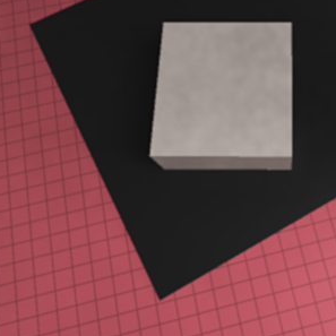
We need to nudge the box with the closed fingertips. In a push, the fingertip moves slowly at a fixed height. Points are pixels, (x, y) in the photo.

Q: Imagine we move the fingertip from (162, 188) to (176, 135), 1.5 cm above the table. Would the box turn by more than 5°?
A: Yes
